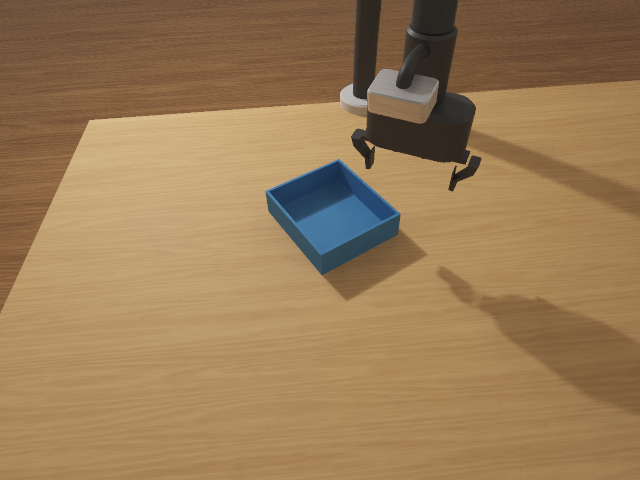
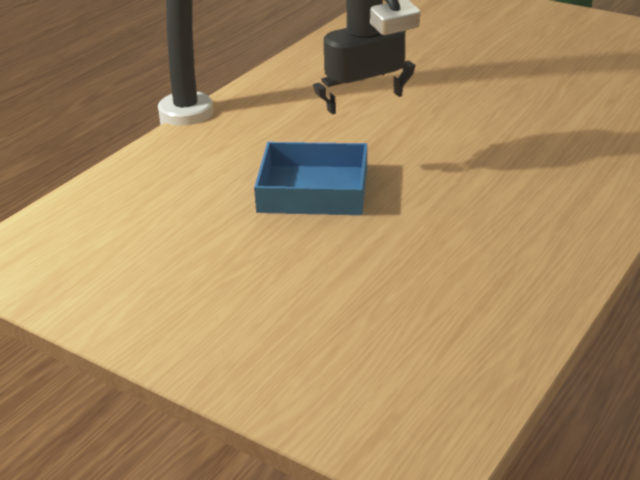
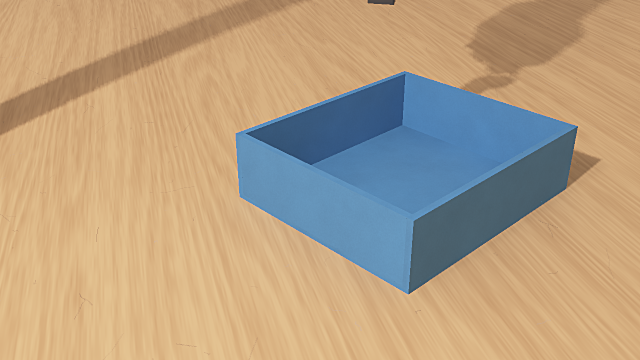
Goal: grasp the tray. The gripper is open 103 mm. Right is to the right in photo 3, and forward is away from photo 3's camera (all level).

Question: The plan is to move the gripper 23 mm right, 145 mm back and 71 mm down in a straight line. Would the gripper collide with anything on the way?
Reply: Yes.
